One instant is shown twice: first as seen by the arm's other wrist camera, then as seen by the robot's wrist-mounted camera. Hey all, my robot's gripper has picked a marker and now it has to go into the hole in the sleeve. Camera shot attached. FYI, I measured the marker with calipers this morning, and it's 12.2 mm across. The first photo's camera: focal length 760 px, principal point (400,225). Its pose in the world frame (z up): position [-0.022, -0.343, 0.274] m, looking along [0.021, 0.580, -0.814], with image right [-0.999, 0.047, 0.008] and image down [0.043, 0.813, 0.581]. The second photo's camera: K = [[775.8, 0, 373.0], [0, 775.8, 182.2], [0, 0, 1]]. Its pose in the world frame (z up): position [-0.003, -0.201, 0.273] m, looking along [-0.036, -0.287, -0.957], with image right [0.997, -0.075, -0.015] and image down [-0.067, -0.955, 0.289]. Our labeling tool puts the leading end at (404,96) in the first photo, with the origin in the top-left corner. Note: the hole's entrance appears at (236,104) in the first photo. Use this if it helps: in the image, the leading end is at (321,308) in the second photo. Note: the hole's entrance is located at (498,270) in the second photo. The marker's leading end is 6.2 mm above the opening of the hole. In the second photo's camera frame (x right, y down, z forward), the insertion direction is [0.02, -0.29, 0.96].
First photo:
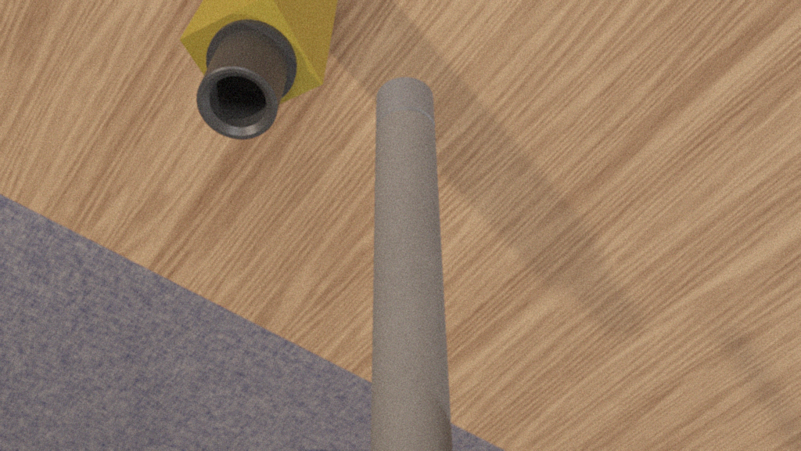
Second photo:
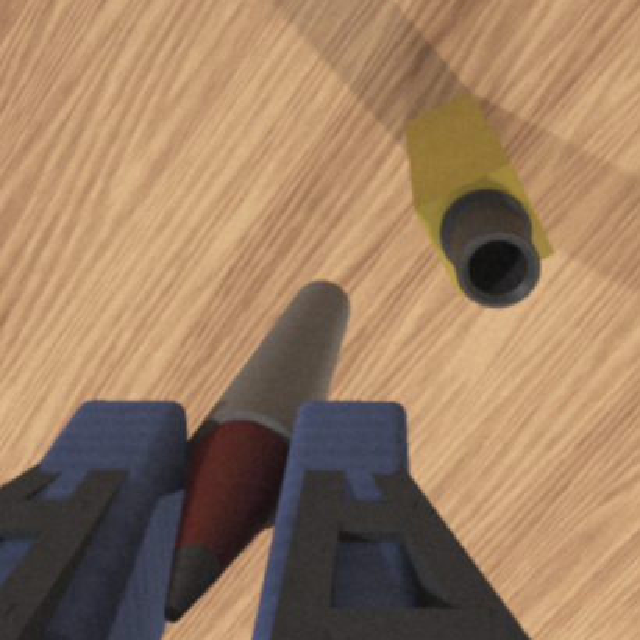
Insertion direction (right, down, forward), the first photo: [-0.01, -0.58, 0.81]
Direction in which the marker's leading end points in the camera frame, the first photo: [-0.01, -0.78, 0.63]
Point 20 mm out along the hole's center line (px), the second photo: (513,312)
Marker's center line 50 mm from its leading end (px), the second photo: (290,372)
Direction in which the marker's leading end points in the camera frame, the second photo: [0.02, -0.02, 1.00]
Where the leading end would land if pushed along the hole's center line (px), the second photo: (324,295)
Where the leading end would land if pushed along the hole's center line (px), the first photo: (404,83)
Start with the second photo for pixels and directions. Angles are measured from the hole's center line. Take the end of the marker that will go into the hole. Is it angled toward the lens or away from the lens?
Away from the lens
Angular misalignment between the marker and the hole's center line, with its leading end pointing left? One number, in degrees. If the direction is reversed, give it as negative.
1
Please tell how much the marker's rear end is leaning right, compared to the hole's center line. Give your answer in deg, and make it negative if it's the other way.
1
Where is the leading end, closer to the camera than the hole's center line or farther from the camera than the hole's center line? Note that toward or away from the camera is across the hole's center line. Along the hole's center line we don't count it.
Farther
